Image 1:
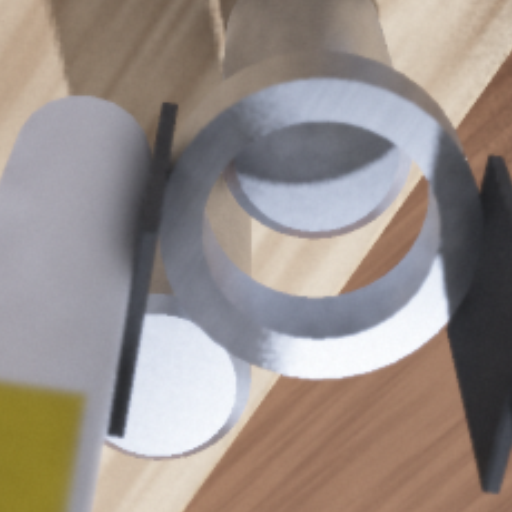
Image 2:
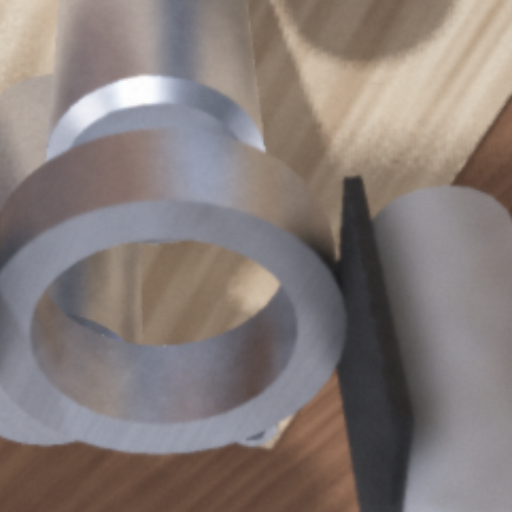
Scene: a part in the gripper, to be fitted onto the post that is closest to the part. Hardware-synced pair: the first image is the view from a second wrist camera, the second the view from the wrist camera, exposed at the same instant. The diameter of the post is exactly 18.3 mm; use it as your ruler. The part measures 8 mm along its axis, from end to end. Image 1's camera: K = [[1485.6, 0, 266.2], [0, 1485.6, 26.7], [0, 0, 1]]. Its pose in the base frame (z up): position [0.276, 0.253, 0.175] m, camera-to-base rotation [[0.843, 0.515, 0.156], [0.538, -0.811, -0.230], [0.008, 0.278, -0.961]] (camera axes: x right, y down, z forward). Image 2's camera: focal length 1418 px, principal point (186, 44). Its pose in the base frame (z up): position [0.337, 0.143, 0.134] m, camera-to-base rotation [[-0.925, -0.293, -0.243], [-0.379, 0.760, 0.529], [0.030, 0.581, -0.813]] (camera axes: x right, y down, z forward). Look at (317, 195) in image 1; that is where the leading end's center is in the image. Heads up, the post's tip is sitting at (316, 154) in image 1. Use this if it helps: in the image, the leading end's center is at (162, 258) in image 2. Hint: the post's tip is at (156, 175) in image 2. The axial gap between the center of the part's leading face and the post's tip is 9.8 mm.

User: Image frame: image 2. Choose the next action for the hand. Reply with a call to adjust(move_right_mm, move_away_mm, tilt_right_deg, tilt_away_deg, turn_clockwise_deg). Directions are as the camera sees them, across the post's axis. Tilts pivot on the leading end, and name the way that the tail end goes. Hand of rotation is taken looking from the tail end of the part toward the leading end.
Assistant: adjust(-0.3, 0.0, 0, 0, 0)
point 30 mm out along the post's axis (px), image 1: (333, 301)
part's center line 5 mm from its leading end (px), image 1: (319, 218)
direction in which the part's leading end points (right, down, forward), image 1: [-0.01, -0.28, 0.96]
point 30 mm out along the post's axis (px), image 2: (161, 475)
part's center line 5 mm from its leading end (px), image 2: (163, 306)
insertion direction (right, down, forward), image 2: [-0.03, -0.58, 0.81]
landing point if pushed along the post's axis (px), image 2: (160, 175)
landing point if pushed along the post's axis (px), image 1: (313, 154)
